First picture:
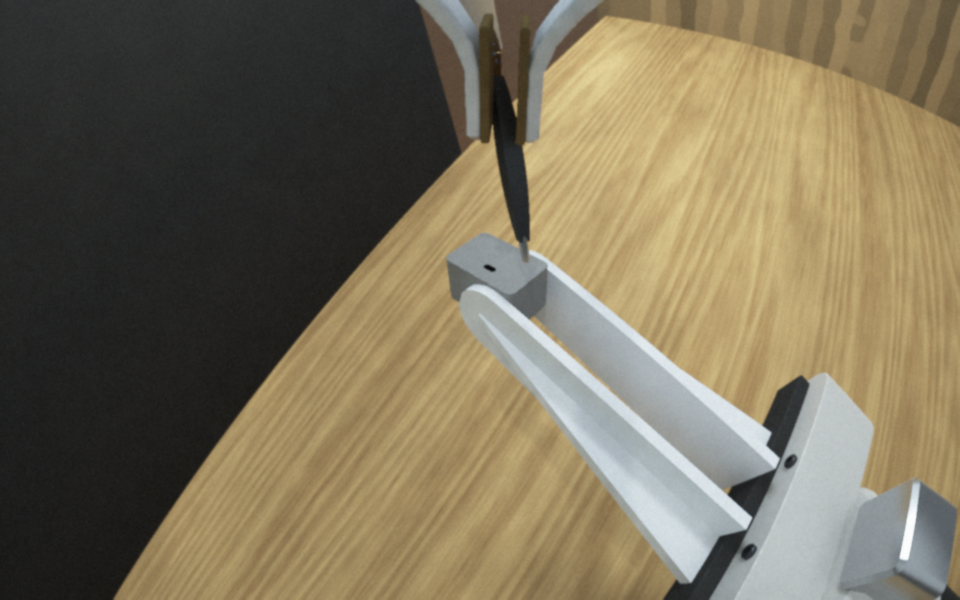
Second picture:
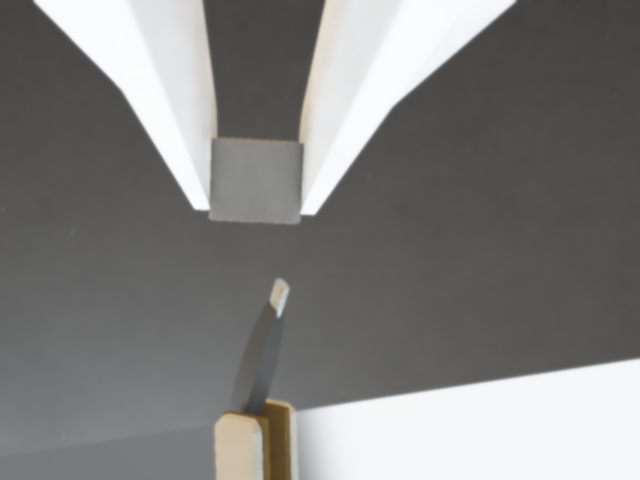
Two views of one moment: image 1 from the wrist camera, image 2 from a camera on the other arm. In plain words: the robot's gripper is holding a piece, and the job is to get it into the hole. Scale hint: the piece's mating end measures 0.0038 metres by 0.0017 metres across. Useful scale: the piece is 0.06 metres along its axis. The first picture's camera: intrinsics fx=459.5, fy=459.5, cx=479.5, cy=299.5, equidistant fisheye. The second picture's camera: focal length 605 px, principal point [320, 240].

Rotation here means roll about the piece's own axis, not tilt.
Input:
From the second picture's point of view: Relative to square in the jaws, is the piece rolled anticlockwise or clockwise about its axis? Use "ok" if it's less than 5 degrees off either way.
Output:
Clockwise
